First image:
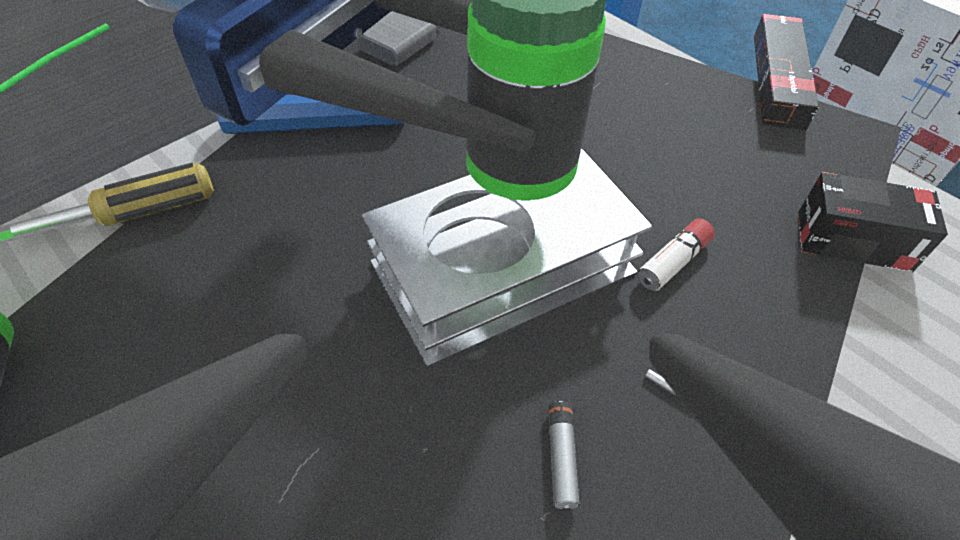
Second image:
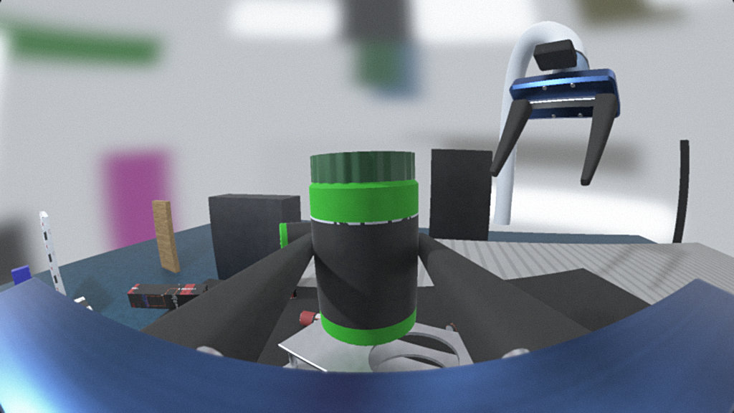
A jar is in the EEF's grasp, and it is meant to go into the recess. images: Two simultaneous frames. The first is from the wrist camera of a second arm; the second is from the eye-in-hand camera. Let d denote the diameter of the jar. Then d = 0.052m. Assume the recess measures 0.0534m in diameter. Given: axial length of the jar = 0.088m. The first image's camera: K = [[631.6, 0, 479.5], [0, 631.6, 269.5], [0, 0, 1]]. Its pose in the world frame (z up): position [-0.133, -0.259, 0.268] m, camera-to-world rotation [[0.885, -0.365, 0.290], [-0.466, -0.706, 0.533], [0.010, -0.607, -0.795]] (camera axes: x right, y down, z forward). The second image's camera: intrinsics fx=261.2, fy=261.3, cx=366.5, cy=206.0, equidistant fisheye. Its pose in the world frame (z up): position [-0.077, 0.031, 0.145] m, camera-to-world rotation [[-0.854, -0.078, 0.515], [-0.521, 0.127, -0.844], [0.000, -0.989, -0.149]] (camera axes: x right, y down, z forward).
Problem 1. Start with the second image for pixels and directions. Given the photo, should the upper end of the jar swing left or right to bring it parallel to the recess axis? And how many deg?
right, 2 degrees
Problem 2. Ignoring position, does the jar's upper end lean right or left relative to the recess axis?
left
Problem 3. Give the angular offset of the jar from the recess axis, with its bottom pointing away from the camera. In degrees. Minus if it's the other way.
0
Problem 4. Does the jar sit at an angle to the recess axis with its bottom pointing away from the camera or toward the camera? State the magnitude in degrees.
0 degrees
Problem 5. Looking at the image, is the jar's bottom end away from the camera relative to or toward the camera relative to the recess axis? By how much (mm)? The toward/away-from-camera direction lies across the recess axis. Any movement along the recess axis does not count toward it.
away, 3.8 mm
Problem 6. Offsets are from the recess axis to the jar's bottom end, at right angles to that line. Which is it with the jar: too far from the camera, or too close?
Too far from the camera, 3.8 mm.
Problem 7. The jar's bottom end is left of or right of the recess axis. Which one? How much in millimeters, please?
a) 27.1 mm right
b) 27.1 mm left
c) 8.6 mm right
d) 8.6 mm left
b
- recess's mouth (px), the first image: (479, 229)
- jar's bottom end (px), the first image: (521, 164)
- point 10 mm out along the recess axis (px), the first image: (479, 215)
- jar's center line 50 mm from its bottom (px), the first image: (531, 71)
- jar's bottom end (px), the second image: (368, 319)
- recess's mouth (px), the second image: (414, 357)
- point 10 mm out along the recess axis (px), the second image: (415, 344)
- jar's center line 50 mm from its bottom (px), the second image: (365, 233)
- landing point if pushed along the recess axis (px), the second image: (368, 351)
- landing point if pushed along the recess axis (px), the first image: (518, 200)
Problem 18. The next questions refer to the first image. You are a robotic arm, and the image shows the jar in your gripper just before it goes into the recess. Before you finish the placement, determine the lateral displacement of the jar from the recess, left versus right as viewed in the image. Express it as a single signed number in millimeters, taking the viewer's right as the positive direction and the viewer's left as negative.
+18.4 mm
